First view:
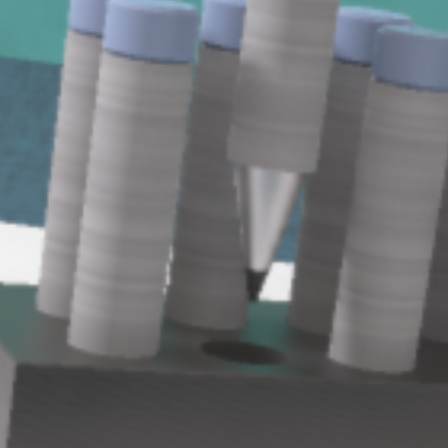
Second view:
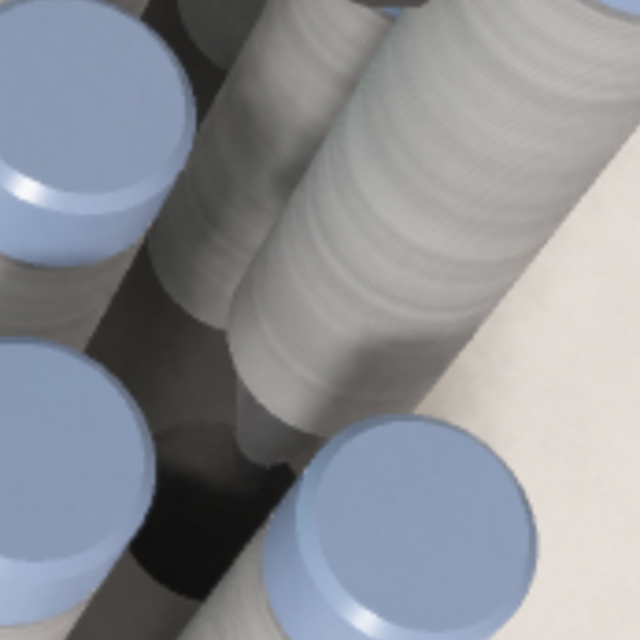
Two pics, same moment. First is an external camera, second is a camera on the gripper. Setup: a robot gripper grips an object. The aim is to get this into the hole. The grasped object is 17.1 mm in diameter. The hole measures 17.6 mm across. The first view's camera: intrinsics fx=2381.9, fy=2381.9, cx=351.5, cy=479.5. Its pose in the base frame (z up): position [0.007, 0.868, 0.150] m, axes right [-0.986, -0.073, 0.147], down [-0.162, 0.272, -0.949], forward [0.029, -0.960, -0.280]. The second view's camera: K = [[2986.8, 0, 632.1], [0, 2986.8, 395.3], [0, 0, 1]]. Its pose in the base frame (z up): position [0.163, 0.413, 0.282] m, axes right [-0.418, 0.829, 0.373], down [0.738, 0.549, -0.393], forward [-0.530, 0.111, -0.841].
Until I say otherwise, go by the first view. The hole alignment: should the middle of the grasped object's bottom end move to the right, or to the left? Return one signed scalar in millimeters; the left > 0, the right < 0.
0.1
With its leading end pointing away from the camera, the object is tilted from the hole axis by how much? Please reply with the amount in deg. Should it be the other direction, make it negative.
0
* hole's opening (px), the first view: (244, 352)
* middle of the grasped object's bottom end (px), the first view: (252, 301)
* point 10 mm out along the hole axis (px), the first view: (251, 303)
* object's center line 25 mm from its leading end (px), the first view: (270, 174)
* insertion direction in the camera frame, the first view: [-0.15, 0.95, 0.28]
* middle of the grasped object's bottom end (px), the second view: (244, 467)
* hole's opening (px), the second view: (213, 511)
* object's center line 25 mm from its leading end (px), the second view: (325, 349)
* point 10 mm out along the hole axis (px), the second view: (242, 469)
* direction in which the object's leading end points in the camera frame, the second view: [-0.37, 0.39, 0.84]
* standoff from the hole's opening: 10.4 mm
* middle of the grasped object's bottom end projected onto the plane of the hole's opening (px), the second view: (213, 510)
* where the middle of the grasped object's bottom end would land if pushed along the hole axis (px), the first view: (245, 352)
